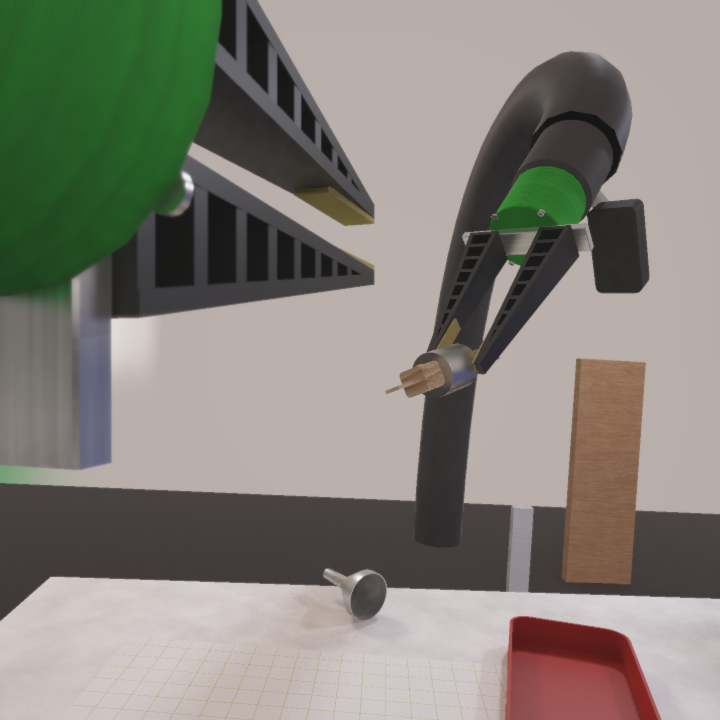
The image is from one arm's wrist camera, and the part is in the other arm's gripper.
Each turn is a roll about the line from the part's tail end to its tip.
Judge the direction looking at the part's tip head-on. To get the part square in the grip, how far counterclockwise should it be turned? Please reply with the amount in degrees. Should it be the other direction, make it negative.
-22

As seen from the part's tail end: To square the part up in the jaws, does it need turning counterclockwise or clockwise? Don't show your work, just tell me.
counterclockwise
